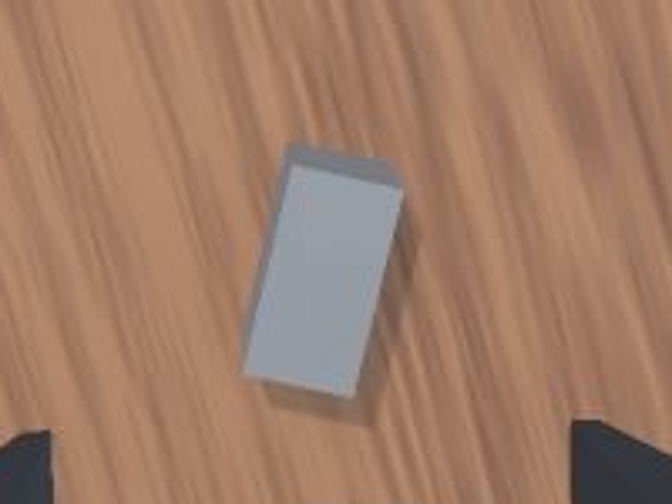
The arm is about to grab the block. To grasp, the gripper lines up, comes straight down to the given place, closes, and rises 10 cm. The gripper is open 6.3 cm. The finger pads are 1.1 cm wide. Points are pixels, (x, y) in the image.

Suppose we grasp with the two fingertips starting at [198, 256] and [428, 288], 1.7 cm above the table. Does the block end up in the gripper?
Yes.
